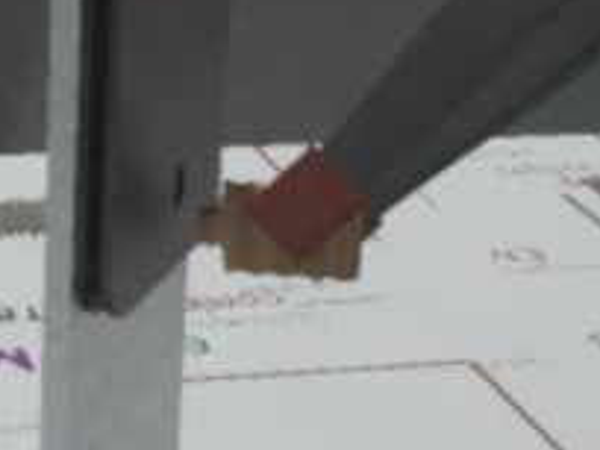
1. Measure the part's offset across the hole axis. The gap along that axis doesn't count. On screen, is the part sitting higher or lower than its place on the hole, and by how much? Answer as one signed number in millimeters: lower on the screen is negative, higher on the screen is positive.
-7.0 mm
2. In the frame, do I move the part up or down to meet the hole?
up
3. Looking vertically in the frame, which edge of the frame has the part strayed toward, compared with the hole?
The bottom edge
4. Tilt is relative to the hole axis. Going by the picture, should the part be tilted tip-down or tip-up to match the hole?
tip-up
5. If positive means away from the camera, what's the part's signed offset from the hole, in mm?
+4.1 mm
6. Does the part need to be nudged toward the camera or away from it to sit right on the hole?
Toward it
